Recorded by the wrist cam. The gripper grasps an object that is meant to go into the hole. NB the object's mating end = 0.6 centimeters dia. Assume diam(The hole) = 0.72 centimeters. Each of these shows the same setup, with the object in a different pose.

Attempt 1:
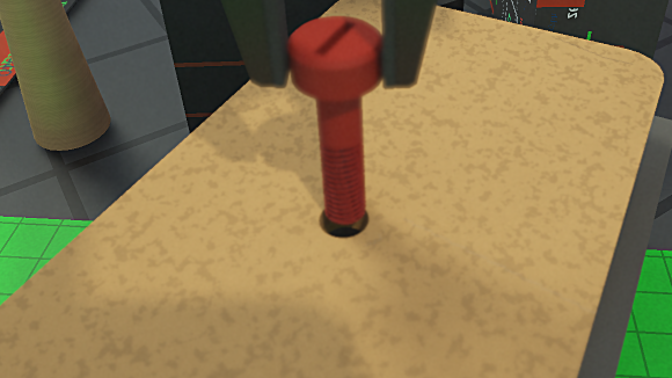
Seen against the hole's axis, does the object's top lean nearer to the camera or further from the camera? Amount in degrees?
0 degrees
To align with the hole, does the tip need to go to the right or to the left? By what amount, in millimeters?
left, 0.3 mm
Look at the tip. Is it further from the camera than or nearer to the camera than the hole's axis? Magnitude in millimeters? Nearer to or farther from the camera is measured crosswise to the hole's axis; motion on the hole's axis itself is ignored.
further, 1.6 mm
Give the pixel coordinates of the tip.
(345, 210)
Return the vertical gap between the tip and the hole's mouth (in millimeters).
0.2 mm

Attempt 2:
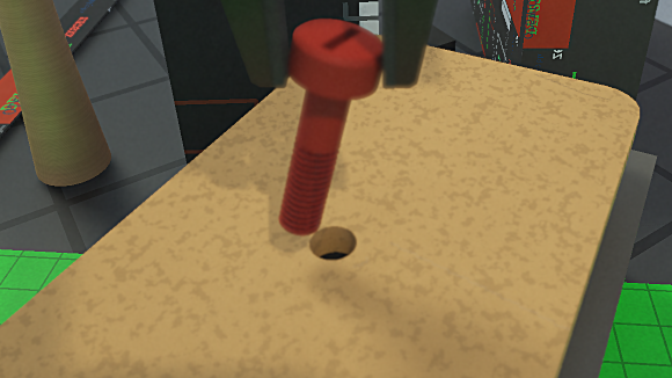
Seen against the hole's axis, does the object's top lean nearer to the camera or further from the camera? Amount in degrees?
further, 1 degree
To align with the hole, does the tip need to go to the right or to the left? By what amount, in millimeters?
right, 4.6 mm
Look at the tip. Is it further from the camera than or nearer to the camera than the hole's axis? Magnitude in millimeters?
nearer, 2.6 mm
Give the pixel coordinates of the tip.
(299, 222)
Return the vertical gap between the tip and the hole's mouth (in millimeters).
7.1 mm

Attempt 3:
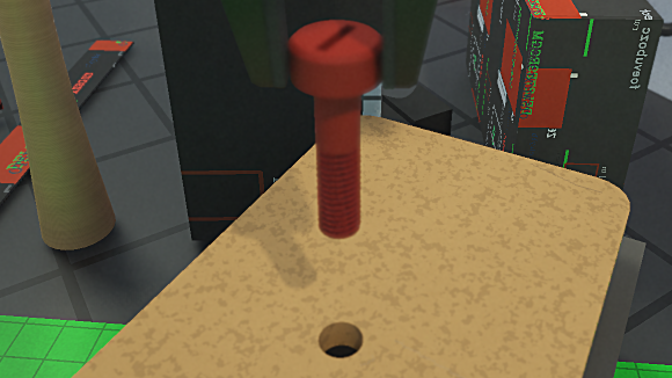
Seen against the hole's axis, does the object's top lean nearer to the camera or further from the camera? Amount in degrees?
0 degrees
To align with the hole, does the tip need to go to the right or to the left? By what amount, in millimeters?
left, 0.1 mm
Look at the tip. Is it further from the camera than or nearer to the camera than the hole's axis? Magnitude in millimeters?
nearer, 0.2 mm
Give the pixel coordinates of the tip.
(339, 226)
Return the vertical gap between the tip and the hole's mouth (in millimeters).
23.4 mm

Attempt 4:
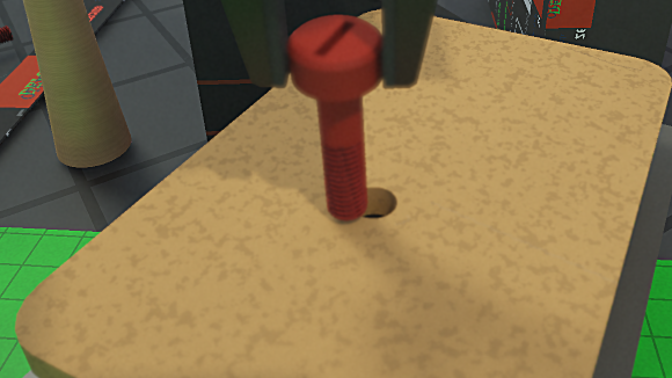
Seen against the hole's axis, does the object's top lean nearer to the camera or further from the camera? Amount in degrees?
nearer, 6 degrees
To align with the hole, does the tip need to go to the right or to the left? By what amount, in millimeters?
right, 3.8 mm
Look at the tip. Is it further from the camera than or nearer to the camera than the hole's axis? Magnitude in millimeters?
nearer, 2.6 mm
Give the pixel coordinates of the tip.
(347, 206)
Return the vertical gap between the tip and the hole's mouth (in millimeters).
1.7 mm

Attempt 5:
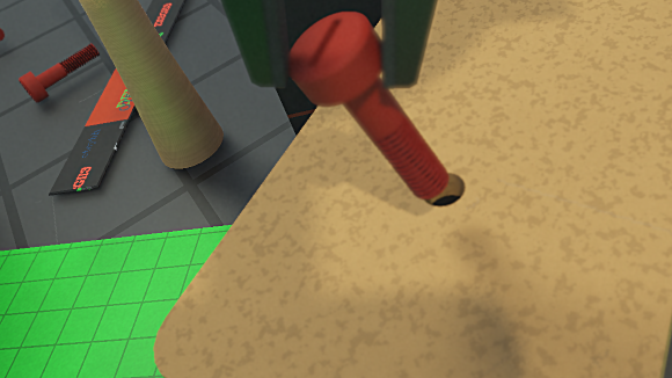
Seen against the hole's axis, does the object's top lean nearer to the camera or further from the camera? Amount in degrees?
nearer, 1 degree
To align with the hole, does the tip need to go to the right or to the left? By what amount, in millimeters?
right, 1.5 mm
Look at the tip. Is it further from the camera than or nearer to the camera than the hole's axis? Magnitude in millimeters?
nearer, 6.3 mm
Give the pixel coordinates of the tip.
(431, 183)
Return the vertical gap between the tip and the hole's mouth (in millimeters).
8.6 mm

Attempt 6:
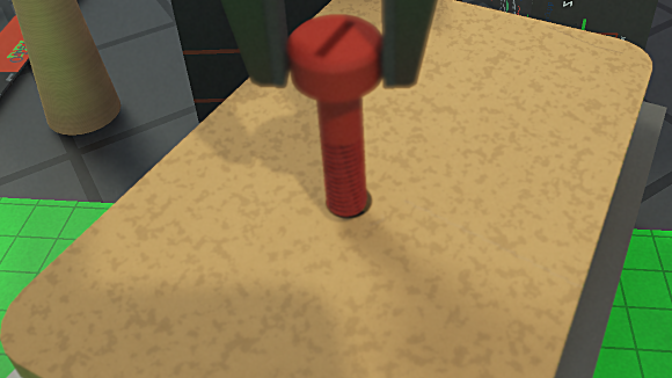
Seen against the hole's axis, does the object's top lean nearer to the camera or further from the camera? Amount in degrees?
nearer, 2 degrees
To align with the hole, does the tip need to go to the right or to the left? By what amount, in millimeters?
right, 0.4 mm
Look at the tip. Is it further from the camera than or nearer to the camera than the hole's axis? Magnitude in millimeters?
nearer, 3.2 mm
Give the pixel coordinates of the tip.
(346, 201)
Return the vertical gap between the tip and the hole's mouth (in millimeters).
3.3 mm

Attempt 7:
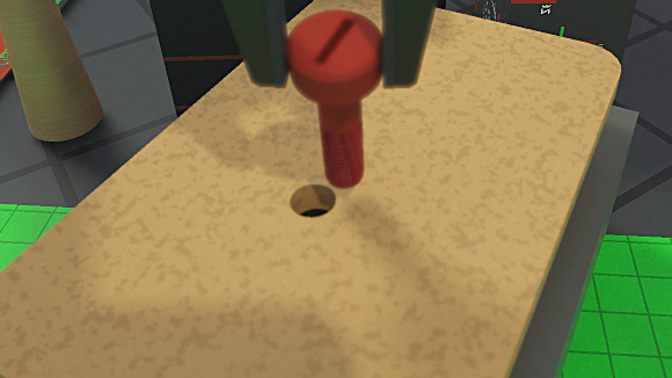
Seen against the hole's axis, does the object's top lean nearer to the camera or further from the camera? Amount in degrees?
nearer, 15 degrees
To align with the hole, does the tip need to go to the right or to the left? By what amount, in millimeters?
left, 5.1 mm
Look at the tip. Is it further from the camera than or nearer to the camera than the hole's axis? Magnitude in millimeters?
further, 0.4 mm
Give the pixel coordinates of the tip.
(344, 172)
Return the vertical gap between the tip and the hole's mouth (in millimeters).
4.8 mm
